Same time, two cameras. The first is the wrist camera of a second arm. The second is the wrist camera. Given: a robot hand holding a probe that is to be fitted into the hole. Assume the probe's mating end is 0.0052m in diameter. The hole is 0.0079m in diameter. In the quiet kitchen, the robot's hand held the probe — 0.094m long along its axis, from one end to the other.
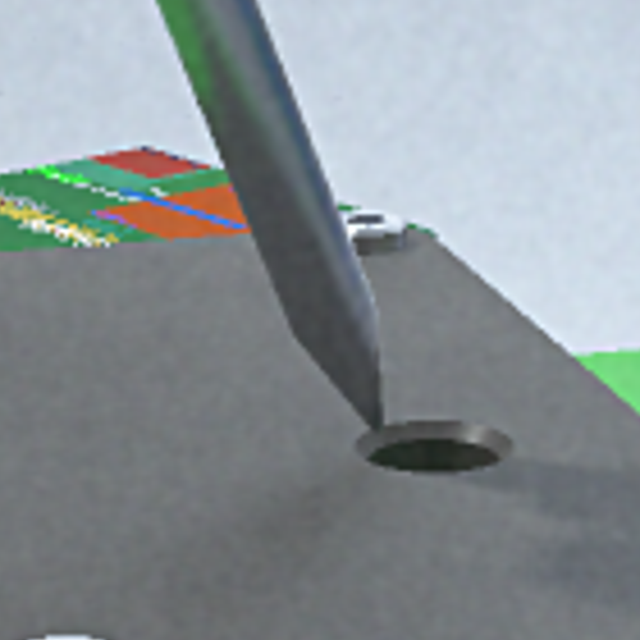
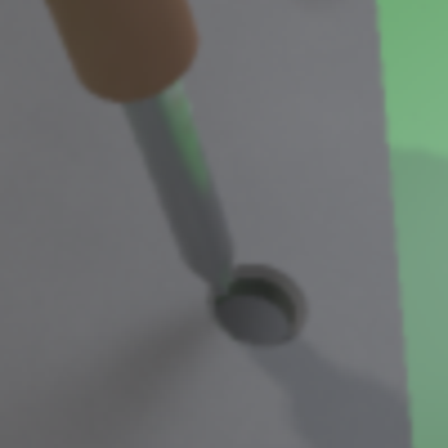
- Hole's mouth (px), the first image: (434, 445)
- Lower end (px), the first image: (378, 428)
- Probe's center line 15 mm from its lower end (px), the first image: (290, 210)
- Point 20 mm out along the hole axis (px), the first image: (434, 117)
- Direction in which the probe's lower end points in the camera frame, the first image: [0.32, 0.82, 0.48]
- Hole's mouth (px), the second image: (257, 305)
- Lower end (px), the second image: (224, 292)
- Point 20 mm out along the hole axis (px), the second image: (302, 171)
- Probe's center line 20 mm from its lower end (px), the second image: (179, 171)
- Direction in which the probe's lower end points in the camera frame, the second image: [0.31, 0.45, 0.84]
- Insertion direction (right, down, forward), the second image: [-0.06, 0.51, 0.86]
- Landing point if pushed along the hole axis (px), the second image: (221, 301)
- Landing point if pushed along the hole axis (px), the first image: (378, 450)

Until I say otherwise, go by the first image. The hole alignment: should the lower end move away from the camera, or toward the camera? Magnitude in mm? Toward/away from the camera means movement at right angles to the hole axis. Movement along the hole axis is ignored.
Away, 1 mm

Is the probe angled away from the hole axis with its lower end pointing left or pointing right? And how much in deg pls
Right, 19°

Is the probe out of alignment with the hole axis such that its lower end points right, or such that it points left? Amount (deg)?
Right, 19°

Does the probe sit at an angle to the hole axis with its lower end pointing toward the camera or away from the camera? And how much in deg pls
Away, 10°
